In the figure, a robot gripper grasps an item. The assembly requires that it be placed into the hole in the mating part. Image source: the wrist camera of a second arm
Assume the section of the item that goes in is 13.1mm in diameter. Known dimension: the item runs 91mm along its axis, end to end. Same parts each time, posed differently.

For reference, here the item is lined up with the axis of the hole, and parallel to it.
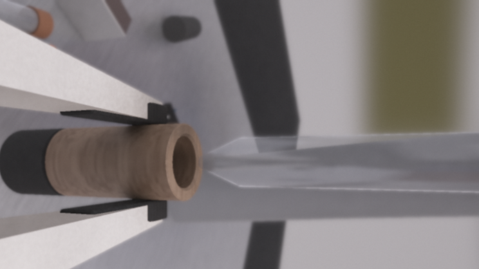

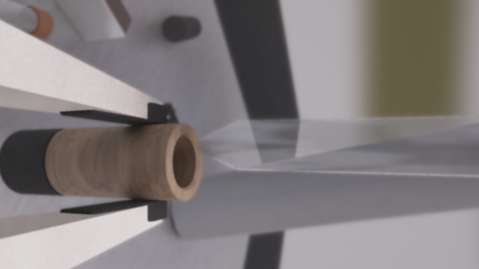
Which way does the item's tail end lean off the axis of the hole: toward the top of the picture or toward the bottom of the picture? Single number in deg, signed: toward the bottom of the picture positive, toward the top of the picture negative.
1

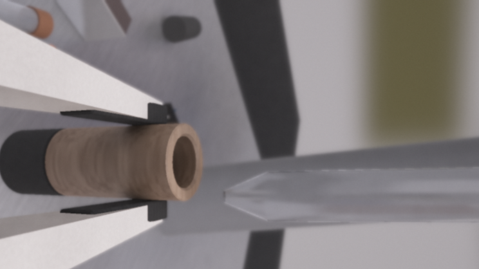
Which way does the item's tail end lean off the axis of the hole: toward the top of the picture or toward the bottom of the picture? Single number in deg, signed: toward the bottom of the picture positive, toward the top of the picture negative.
-2

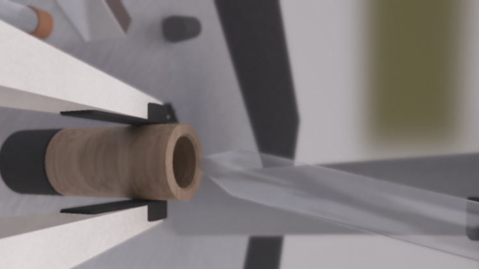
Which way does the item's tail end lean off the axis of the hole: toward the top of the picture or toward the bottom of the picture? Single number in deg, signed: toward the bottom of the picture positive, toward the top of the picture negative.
13

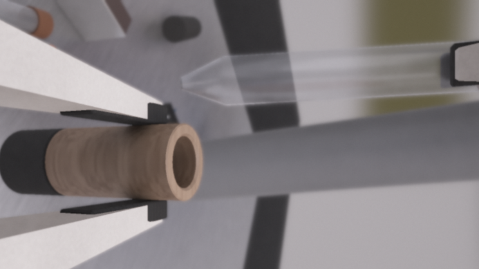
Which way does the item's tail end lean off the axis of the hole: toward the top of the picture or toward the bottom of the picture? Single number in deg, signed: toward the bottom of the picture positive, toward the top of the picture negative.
-1

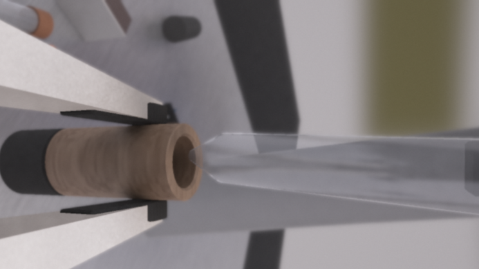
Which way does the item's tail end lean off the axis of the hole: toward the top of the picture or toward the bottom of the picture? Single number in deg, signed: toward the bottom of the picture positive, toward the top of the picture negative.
3

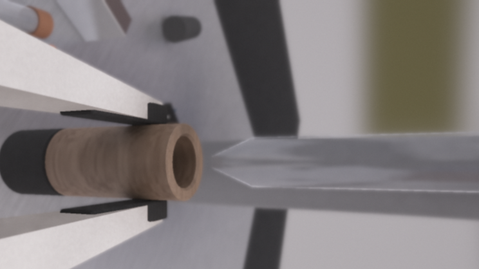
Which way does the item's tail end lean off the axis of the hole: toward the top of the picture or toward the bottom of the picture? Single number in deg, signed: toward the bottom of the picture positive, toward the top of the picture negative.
0

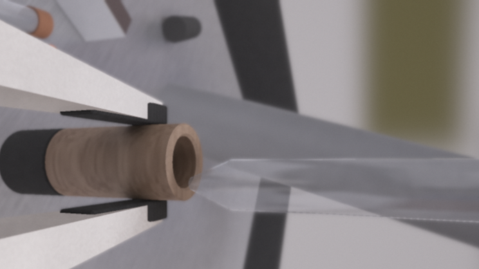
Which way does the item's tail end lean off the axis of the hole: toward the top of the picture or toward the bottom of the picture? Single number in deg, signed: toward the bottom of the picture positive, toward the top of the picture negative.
0
